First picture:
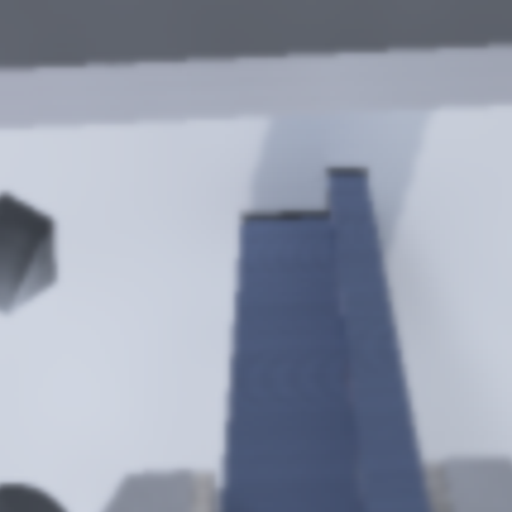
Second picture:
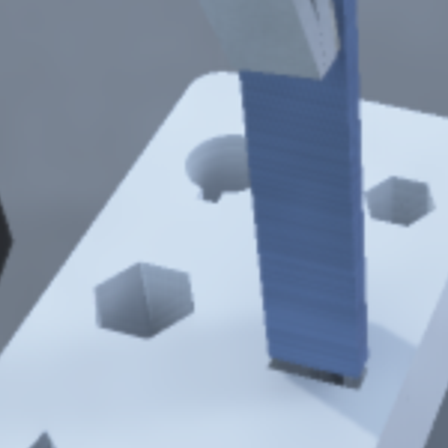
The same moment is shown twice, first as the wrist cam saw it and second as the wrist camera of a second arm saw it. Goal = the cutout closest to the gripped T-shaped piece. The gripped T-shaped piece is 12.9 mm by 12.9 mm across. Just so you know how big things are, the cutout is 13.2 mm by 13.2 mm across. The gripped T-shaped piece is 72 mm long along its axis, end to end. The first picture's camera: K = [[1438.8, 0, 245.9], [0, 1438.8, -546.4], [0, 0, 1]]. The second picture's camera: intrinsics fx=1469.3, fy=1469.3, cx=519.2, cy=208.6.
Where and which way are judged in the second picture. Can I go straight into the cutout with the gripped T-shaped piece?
Yes. It's lined up and straight, so push it straight in.
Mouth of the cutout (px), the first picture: (306, 239)
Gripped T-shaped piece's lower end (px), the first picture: (306, 246)
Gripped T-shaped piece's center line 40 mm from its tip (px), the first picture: (317, 448)
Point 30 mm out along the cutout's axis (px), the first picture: (313, 373)
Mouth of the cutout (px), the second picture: (330, 344)
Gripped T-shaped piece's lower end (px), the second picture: (330, 333)
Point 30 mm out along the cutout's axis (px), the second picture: (320, 183)
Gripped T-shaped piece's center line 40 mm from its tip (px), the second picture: (316, 108)
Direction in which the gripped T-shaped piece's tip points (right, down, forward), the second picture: [-0.05, 0.73, 0.69]
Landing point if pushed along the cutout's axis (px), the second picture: (330, 343)
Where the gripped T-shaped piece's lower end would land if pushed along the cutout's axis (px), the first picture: (306, 238)
